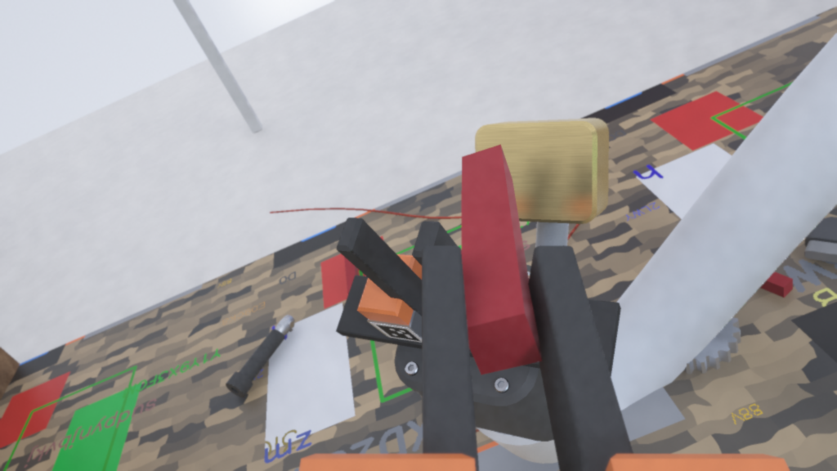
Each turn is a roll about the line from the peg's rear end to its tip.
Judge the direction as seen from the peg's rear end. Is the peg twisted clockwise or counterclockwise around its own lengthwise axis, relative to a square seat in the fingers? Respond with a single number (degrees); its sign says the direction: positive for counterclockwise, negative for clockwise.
+21
